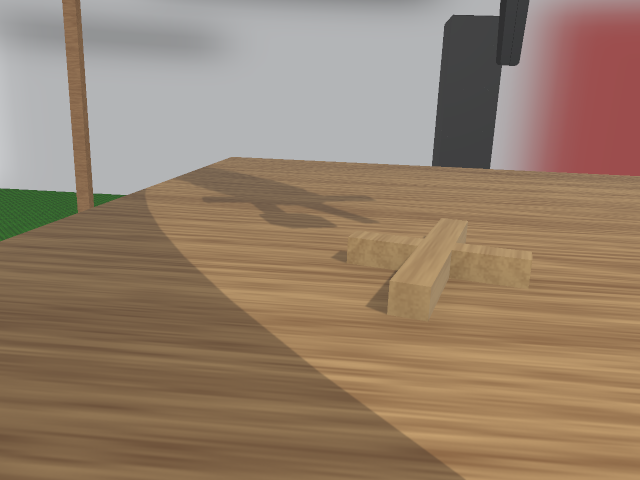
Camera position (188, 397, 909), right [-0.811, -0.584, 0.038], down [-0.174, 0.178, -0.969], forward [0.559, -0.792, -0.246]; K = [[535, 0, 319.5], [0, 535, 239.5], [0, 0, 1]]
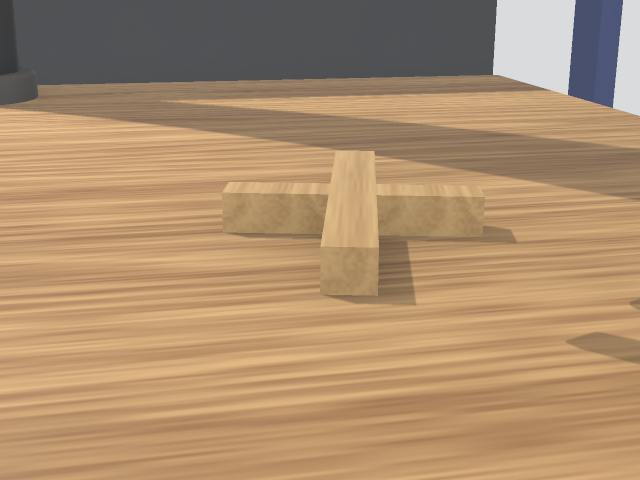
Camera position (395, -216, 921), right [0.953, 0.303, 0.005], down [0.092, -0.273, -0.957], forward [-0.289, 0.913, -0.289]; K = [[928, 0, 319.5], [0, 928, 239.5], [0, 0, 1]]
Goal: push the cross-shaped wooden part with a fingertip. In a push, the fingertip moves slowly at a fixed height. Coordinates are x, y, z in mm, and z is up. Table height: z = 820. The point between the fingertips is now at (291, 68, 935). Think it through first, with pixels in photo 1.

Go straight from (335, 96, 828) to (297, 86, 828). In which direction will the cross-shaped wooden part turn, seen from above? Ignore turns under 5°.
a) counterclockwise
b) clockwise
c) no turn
Center of mass: (436, 257)
Path: (403, 239) to (467, 247)
Looking along the push, its line passes 33 mm left of the center of mass.
Pushing on the left turns it clockwise.
Answer: b
